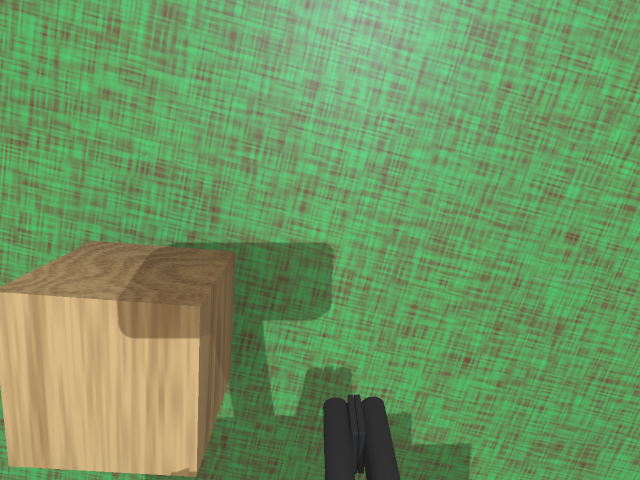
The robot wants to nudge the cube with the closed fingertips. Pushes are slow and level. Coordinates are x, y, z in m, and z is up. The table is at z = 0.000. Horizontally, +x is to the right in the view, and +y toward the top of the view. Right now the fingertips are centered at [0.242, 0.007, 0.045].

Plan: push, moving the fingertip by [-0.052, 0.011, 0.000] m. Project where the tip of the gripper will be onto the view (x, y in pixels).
[179, 384]

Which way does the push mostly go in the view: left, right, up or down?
left

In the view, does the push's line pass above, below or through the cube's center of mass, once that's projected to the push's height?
Through it

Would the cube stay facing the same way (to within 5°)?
Yes

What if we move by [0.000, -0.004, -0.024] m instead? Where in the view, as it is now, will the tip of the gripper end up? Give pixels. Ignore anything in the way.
[346, 380]

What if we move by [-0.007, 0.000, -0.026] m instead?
[327, 368]

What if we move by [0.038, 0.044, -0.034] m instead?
[451, 244]

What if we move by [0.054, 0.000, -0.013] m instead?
[508, 387]

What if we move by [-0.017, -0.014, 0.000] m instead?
[297, 453]

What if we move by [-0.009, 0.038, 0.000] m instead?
[324, 298]
